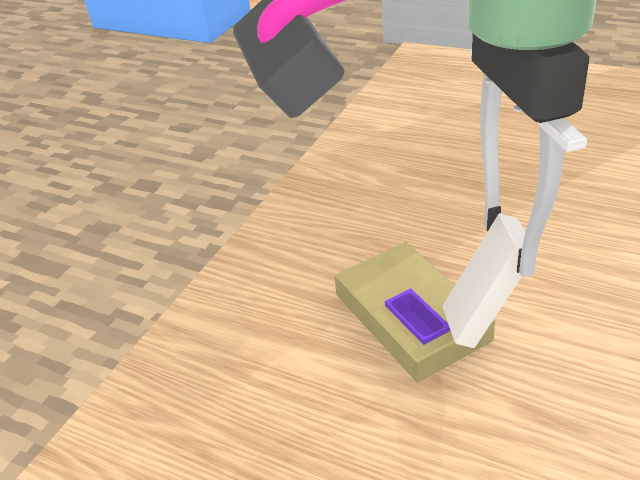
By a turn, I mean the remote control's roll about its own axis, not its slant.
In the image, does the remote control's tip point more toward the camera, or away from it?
away
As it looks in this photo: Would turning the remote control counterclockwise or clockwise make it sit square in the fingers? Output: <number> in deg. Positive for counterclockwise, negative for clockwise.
11
